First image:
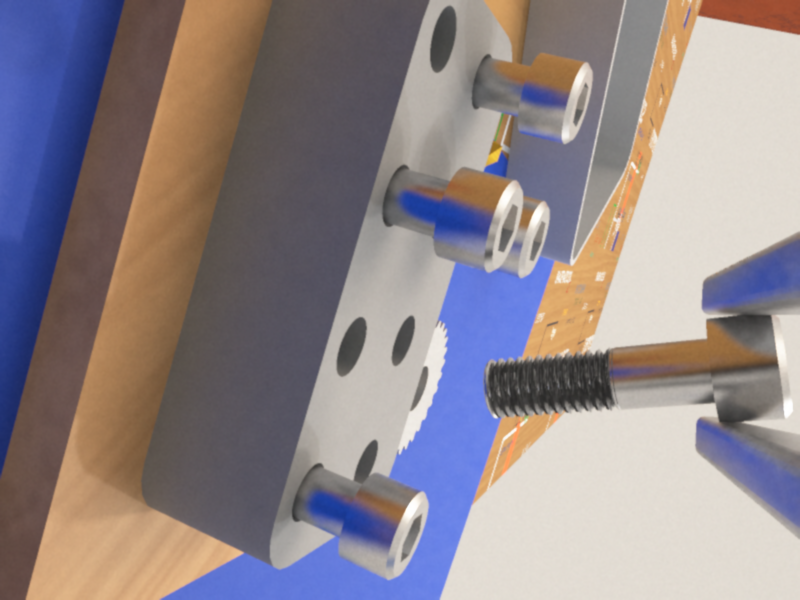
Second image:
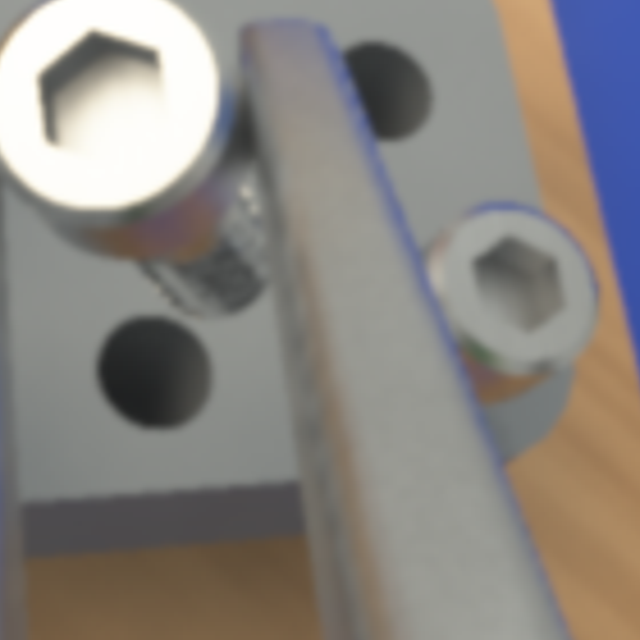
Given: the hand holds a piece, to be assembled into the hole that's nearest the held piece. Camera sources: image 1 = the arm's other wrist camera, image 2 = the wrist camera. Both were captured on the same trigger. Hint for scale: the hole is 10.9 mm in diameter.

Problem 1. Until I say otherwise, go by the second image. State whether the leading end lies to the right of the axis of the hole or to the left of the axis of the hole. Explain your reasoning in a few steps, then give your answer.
Leading end at (213, 260), hole at (155, 372)
Gap along the axis ≈ 25.2 mm
Pushed straight in, it lands at (140, 353)
Its miss has a component of 14.0 px left
Scale that way ≈ 10.75 px/mm
Offset = 14.0 / 10.75 = 1.3 mm
So: Left

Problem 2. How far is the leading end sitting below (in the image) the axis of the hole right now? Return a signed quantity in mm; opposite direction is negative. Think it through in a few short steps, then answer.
Leading end at (213, 260), hole at (155, 372)
Gap along the axis ≈ 25.2 mm
Pushed straight in, it lands at (140, 353)
Its miss has a component of 17.7 px toward the top of the picture
Scale that way ≈ 10.61 px/mm
Offset = 17.7 / 10.61 = 1.7 mm
So: -1.7

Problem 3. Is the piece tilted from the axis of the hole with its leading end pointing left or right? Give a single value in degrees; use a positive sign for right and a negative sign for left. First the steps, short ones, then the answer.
Leading end at (213, 260)
30 mm back along its center line: (145, 159)
If it were straight, that would be at (333, 107)
The difference has a component of 179.0 px left
At about 14.71 px/mm, that's 179.0 / 14.71 = 12.2 mm
Its tail end leans asin(12.2 / 30) = 24° that way, so its leading end points right
So: 24

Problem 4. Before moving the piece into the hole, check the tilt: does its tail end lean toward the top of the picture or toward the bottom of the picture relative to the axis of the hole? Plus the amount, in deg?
Down, 7 deg

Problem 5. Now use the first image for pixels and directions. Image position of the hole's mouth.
(351, 346)

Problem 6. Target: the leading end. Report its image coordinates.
(492, 389)

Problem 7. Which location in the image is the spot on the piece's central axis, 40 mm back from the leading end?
(754, 367)

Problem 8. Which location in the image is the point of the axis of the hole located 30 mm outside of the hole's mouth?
(515, 406)

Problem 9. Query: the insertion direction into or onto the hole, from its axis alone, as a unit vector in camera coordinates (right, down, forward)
[-0.90, -0.30, 0.32]

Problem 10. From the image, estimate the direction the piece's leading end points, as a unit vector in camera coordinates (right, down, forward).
[-0.91, 0.12, 0.39]

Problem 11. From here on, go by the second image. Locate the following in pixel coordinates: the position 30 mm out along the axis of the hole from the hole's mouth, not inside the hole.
(247, 260)

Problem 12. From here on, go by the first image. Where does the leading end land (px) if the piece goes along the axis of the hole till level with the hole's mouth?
(357, 340)

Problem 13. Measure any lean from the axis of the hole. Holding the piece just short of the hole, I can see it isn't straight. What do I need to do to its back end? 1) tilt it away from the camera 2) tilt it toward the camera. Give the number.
1

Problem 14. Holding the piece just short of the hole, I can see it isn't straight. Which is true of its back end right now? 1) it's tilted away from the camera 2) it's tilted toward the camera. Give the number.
2

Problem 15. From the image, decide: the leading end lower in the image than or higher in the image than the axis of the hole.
Higher

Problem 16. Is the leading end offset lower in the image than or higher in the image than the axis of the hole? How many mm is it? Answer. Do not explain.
Higher, 1.4 mm
